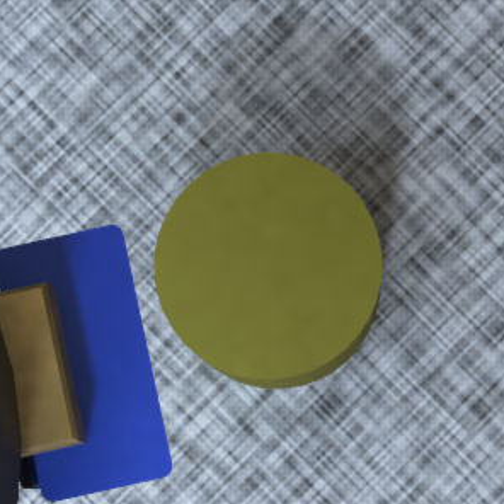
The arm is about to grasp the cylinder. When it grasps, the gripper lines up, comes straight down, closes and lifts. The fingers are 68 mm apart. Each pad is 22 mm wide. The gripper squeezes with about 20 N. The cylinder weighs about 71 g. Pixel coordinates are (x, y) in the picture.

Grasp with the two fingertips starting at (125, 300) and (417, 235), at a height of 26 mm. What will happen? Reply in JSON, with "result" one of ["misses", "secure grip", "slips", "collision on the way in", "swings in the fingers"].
{"result": "secure grip"}
